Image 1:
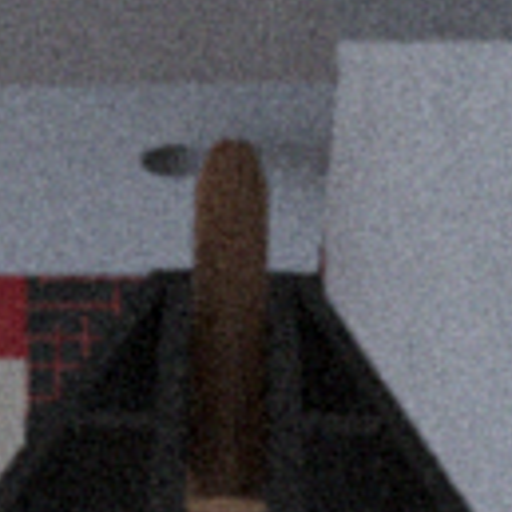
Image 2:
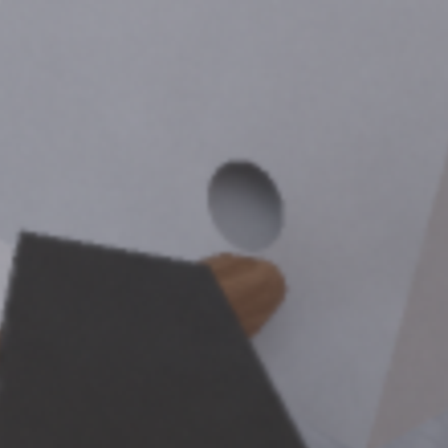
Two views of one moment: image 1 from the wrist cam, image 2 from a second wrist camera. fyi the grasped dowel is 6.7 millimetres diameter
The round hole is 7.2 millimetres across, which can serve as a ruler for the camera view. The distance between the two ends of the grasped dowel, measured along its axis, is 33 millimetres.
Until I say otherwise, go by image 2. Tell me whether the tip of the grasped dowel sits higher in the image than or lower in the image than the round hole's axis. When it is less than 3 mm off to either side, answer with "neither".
Lower
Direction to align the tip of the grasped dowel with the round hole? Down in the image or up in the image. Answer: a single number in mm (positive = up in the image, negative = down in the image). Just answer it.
6.0
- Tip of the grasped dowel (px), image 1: (232, 146)
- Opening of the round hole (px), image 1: (177, 161)
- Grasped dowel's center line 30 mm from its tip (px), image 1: (226, 476)
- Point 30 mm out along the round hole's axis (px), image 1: (176, 481)
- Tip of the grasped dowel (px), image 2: (265, 284)
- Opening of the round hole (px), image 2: (245, 206)
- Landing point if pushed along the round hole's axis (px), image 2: (267, 283)
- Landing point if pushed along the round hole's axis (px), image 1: (232, 144)
